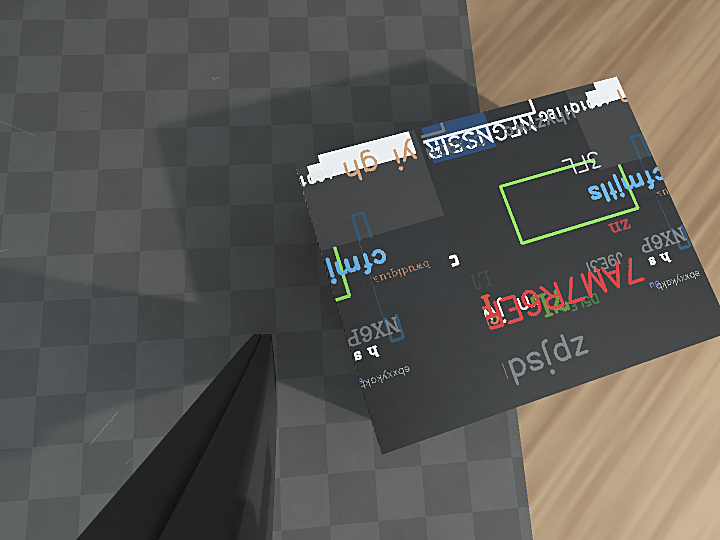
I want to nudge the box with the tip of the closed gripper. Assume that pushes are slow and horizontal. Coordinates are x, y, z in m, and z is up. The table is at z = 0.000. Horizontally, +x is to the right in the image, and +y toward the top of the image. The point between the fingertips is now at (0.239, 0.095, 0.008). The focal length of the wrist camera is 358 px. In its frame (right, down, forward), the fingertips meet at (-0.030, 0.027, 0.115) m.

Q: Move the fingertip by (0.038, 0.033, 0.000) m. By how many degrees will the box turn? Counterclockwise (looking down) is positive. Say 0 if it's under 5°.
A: -9

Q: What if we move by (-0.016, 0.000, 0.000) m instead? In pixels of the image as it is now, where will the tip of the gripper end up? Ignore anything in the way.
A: (213, 353)
